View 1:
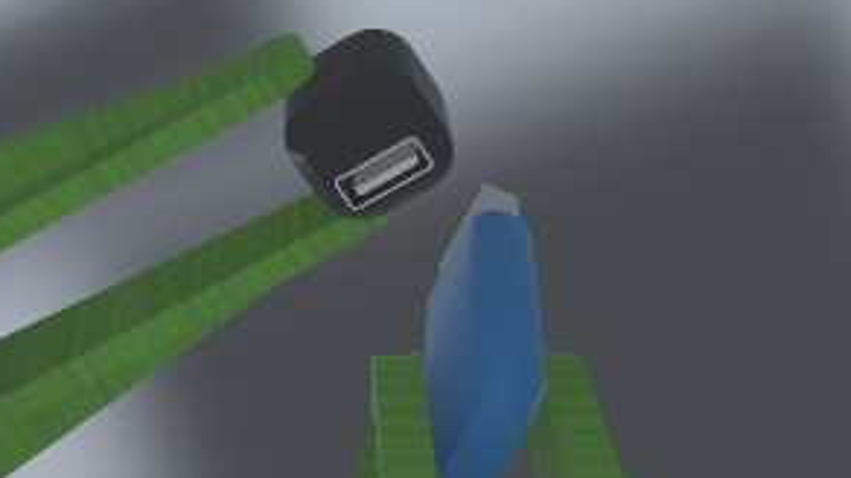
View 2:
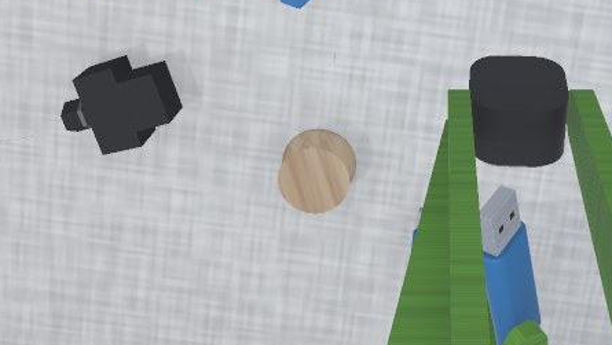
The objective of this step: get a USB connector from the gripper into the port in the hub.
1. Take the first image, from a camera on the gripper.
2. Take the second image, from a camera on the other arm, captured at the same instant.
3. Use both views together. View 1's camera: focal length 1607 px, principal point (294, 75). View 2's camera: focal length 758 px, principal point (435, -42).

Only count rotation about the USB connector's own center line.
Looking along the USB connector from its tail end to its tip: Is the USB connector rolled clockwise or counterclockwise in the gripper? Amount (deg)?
Clockwise, 25 degrees

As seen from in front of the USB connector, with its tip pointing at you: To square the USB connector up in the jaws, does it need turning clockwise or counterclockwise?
Clockwise

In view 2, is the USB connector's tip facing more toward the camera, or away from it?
Toward
